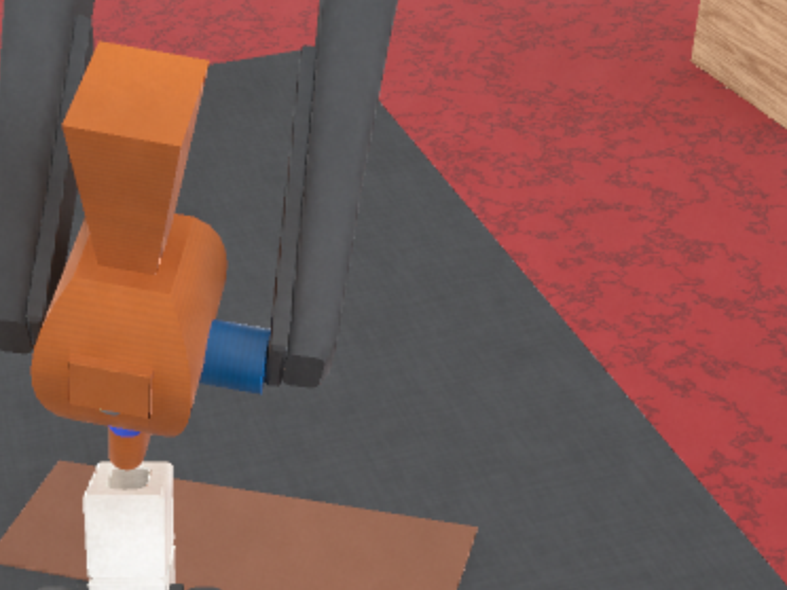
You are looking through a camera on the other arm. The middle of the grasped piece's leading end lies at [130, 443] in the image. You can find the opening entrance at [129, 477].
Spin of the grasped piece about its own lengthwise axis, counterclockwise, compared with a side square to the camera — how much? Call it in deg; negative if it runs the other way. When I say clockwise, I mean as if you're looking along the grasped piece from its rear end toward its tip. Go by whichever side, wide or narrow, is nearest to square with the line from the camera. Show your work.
Across its tip, its midline runs from [114, 440] to [147, 446]
Square to the camera, that would run from [114, 442] to [147, 444]
So it's rolled about 11° clockwise
Final answer: -11
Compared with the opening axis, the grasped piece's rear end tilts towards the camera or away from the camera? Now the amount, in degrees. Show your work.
If it were straight, the grasped piece would be seen about 75° from end-on
It's seen about 44° from end-on
Its rear end leans 75 - 44 = 31° towards the camera, so its tip points away from the camera
Final answer: Towards, 31°
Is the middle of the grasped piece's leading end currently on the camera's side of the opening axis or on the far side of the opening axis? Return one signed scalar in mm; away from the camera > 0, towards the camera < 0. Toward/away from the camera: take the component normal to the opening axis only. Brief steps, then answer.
Tip at [130, 443], opening at [129, 477]
Gap along the axis ≈ 3.8 mm
Pushed straight in, it lands at [132, 477]
Its miss has a component of 0.4 px away from the camera
Scale that way ≈ 2.59 px/mm
Offset = 0.4 / 2.59 = 0.2 mm
Final answer: 0.2
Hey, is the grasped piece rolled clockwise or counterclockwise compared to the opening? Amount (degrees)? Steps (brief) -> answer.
Across its tip, its midline runs from [114, 440] to [147, 446]
Matched to the opening, that would run from [114, 441] to [147, 444]
So it's rolled about 7° clockwise
Final answer: Clockwise, 7°
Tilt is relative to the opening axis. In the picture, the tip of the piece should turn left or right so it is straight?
right
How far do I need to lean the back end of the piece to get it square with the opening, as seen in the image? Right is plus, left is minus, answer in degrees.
-2°
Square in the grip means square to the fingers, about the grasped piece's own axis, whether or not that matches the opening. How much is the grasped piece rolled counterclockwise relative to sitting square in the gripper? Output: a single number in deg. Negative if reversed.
-5
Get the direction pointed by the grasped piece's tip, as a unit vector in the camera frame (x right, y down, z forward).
[-0.10, 0.60, 0.80]
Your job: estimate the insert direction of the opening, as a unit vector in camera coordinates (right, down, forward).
[0.00, 0.93, 0.38]
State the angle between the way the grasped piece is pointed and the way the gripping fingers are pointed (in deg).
69°
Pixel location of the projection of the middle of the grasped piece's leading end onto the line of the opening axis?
[127, 443]
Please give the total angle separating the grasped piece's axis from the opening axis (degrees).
31°
